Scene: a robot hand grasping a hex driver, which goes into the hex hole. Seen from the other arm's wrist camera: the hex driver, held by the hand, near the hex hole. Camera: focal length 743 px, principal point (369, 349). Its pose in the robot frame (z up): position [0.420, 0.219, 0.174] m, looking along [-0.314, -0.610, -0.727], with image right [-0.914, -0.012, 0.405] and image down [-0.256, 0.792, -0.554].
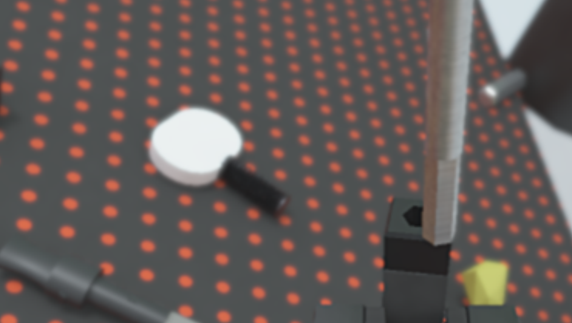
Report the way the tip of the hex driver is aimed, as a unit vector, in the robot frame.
[-0.43, 0.04, -0.90]
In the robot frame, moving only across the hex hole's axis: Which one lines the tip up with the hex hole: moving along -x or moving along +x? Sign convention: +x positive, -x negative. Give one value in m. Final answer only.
0.0012
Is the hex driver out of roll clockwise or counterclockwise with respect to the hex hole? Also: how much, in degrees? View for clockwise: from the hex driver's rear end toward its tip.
Counterclockwise, 21°
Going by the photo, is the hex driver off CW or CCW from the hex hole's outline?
It's off 21° CCW.
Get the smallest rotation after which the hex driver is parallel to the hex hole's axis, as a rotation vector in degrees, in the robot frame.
[1, -2, -1]
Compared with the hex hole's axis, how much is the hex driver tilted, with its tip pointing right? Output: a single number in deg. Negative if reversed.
2
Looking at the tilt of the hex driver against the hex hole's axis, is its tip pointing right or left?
Right
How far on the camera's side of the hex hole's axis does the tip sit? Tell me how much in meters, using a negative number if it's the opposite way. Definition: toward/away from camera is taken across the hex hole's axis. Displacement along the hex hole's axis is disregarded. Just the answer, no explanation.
0.0052
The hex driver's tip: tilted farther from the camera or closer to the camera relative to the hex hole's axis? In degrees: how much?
Farther, 1°
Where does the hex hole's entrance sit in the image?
(420, 216)
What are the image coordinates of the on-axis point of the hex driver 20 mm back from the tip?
(448, 41)
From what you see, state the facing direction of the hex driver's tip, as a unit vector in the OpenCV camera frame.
[0.03, 0.64, 0.76]
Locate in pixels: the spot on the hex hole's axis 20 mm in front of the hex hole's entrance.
(433, 30)
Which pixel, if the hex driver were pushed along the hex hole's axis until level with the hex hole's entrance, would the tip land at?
(437, 250)
